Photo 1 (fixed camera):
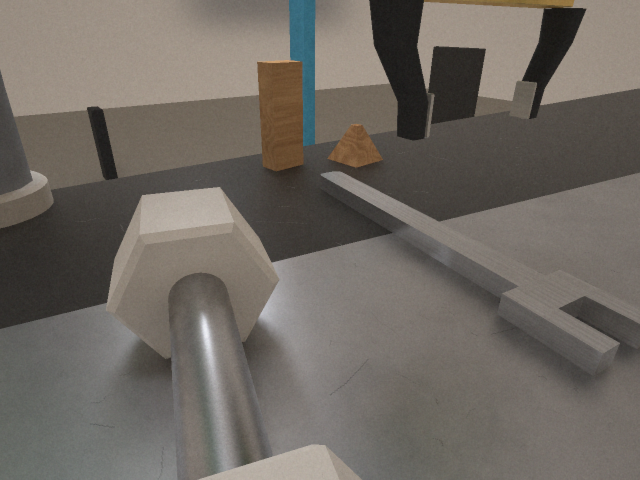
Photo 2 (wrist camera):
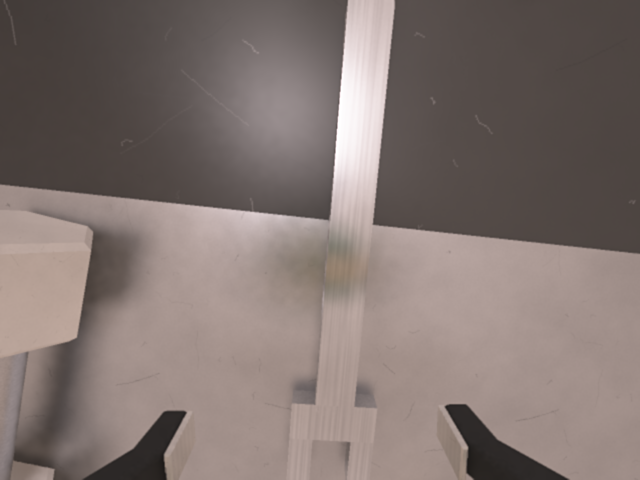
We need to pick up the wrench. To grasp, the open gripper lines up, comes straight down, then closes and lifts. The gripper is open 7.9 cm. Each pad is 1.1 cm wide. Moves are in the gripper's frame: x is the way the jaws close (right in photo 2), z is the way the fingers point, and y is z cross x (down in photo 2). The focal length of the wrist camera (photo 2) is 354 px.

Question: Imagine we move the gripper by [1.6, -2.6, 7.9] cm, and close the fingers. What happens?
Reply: It's held firmly, and lifts cleanly.

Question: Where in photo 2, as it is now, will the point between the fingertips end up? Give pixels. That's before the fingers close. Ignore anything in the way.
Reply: [345, 280]
